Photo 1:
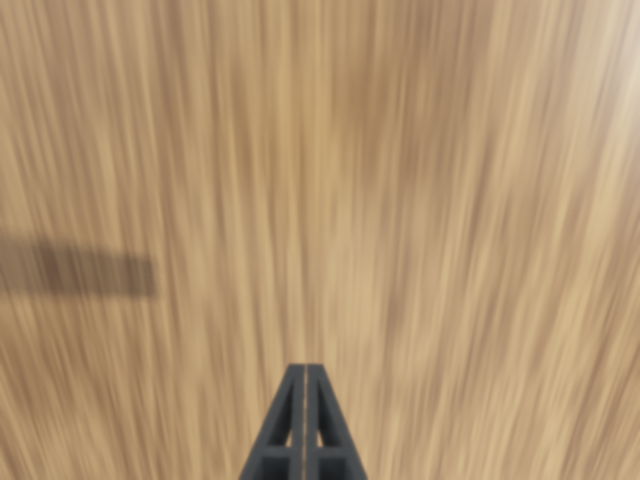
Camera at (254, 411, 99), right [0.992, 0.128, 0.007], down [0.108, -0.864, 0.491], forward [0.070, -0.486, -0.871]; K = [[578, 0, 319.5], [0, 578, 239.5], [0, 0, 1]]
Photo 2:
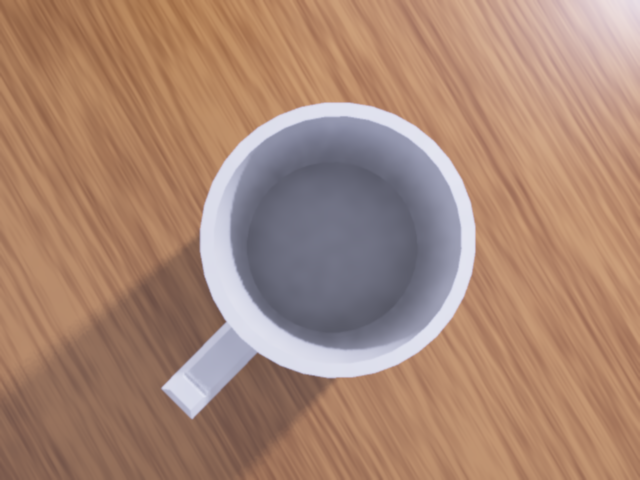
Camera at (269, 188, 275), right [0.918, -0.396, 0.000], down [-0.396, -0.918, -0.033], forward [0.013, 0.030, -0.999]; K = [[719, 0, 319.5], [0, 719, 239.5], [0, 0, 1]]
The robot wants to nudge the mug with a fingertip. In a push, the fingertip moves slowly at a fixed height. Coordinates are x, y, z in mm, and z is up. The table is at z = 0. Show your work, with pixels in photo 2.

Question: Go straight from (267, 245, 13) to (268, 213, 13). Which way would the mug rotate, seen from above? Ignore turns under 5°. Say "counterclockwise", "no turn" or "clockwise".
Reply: Center of mass: (320, 258)
Path: (253, 122) to (290, 201)
Looking along the push, its line passes 1 mm right of the center of mass.
That leaves almost no lever to turn it.
Answer: no turn
